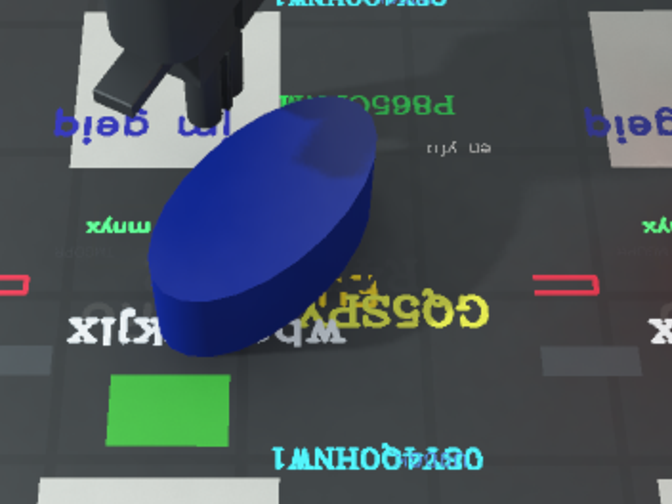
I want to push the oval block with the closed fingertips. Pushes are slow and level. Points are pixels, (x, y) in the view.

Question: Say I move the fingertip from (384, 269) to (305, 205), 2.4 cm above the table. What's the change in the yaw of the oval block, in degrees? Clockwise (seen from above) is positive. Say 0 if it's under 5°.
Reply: -15
